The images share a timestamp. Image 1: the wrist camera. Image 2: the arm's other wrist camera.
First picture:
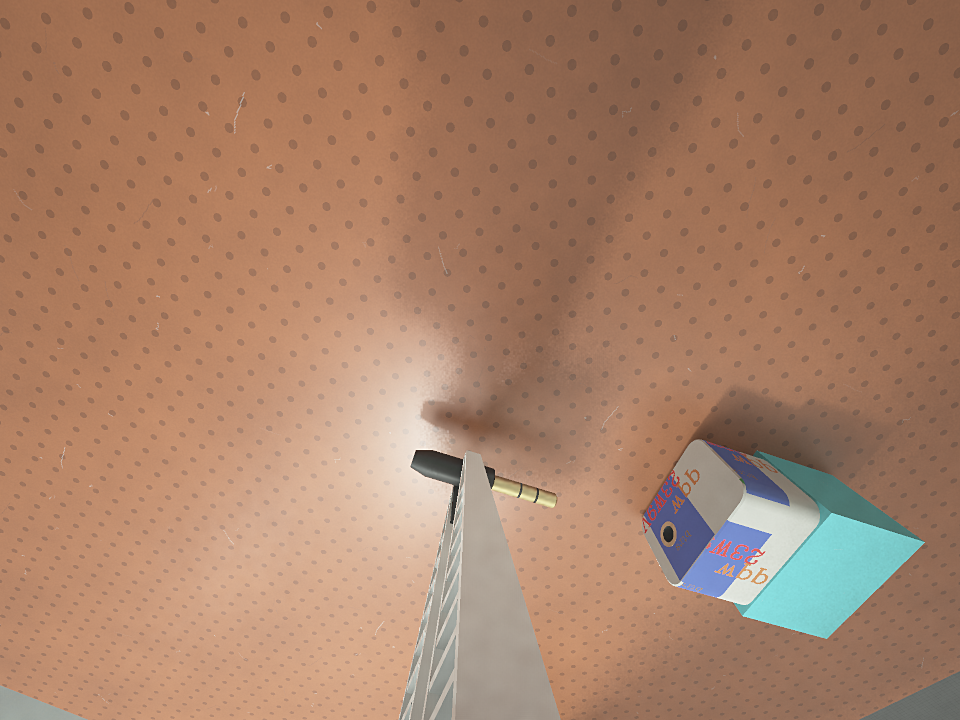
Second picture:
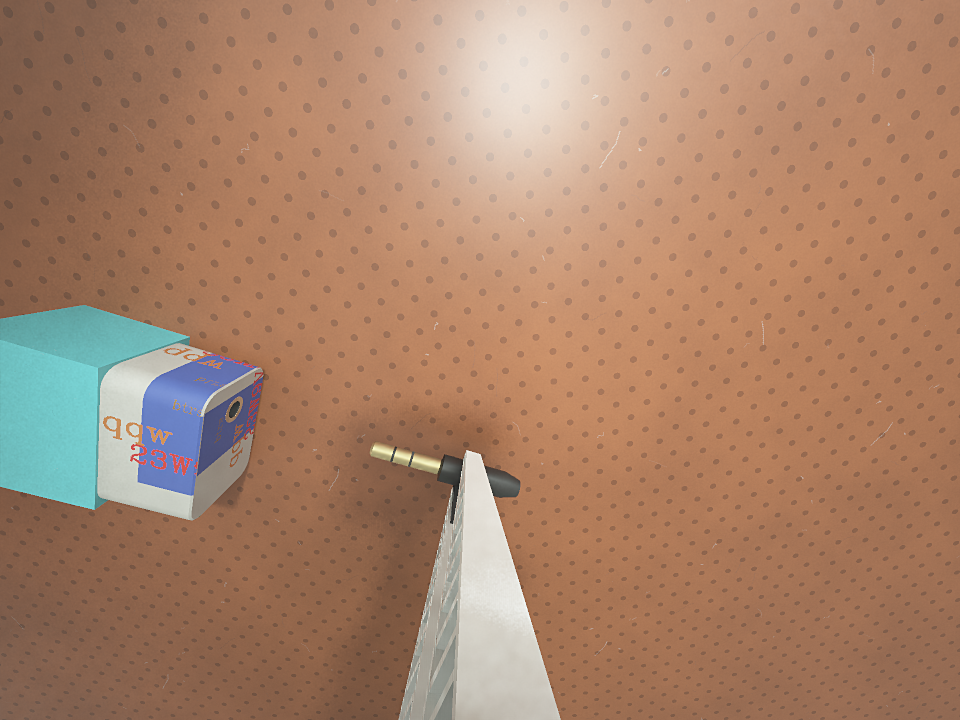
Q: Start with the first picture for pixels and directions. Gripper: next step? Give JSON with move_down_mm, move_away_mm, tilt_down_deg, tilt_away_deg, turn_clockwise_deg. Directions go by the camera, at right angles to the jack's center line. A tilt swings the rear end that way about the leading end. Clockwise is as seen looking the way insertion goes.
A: {"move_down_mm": 0.0, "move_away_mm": -0.2, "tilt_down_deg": 0, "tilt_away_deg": -1, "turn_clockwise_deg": 0}
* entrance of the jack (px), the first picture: (668, 534)
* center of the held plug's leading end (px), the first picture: (555, 501)
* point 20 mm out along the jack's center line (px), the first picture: (628, 522)
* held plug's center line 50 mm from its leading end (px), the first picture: (446, 468)
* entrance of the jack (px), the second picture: (234, 409)
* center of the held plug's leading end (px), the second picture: (371, 448)
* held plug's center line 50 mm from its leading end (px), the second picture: (485, 479)
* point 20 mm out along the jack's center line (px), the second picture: (285, 424)
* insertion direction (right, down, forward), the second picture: [-0.95, -0.31, -0.11]
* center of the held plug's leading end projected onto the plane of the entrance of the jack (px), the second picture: (234, 408)
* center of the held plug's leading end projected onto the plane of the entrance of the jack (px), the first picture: (668, 534)
